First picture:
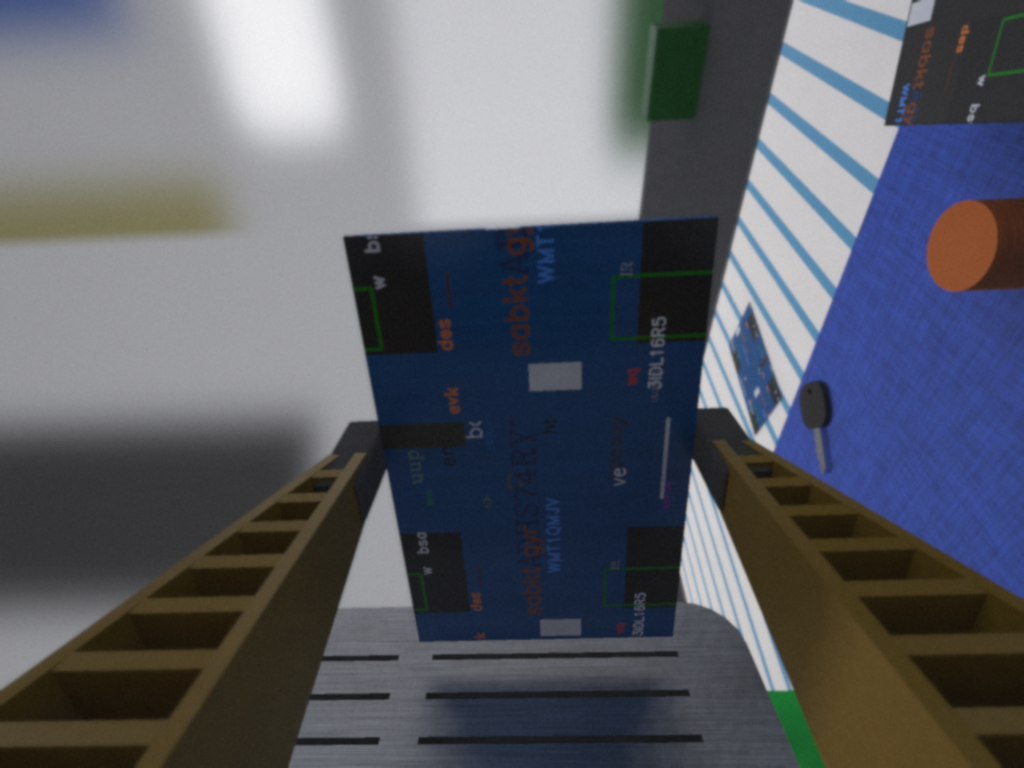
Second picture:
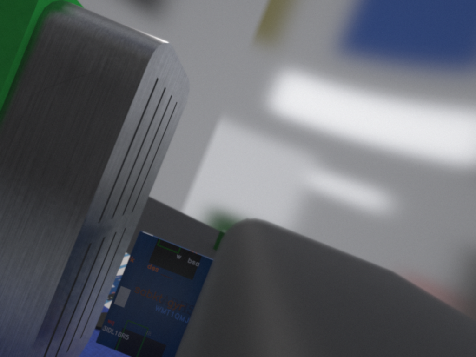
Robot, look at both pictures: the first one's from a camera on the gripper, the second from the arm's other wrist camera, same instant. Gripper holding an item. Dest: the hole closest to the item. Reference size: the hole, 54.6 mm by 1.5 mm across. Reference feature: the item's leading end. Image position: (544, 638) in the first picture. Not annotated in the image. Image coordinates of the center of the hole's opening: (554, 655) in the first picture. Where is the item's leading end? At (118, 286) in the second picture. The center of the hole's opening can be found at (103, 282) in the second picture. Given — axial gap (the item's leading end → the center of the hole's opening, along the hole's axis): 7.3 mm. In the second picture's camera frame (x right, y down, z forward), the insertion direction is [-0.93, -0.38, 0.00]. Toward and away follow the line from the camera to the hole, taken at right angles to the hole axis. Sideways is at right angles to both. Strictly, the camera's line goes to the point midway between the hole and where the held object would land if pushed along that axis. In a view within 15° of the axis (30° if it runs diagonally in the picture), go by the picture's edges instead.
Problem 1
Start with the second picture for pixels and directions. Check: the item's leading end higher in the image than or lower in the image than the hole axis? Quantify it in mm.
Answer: 1 mm higher

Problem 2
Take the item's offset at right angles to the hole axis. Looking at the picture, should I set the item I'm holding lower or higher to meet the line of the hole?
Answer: lower

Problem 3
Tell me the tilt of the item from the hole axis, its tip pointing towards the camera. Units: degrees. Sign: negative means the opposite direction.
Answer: -0.2

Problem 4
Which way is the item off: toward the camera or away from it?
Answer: Toward the camera, 2 mm.

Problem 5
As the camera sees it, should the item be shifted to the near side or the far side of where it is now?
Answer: the far side
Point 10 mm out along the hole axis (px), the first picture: (553, 623)
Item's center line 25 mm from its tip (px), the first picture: (541, 549)
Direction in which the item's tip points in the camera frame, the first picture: [0.06, 0.90, 0.44]
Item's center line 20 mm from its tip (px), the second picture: (159, 302)
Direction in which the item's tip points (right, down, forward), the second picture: [-0.93, -0.37, 0.00]
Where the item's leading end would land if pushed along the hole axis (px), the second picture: (103, 280)
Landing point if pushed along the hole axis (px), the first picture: (545, 661)

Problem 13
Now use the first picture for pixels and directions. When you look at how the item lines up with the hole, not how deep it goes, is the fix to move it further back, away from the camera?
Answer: Yes

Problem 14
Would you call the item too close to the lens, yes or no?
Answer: Yes
